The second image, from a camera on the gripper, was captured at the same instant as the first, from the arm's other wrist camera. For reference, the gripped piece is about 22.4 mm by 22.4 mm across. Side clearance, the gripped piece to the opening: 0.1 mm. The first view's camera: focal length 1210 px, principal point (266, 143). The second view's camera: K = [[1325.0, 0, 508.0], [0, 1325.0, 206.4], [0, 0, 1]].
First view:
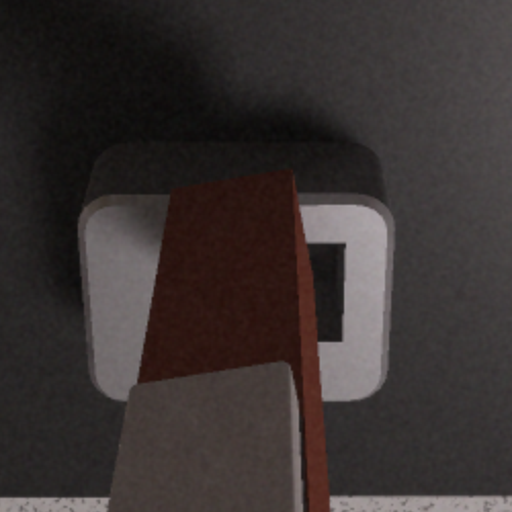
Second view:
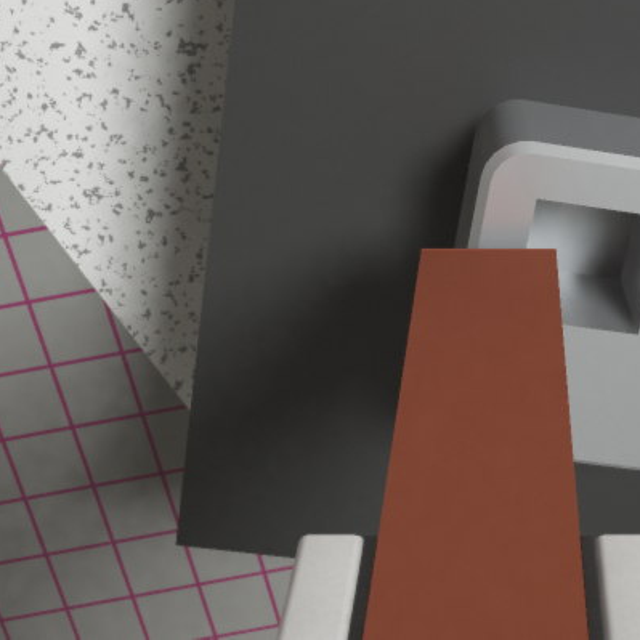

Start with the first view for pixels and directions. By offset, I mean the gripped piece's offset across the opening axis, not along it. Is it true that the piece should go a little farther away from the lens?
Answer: Yes
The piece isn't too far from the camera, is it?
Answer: No, it isn't.
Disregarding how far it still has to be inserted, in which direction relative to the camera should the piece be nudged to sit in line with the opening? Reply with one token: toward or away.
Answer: away
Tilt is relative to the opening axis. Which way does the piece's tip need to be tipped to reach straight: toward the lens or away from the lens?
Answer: Toward the lens, by 3.7°.
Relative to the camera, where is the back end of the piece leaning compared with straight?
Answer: Toward the camera
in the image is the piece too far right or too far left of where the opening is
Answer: too far left
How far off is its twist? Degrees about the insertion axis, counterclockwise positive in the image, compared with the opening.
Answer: +10.4
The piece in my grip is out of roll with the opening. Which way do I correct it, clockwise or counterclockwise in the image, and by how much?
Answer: Clockwise, by 10.4°.
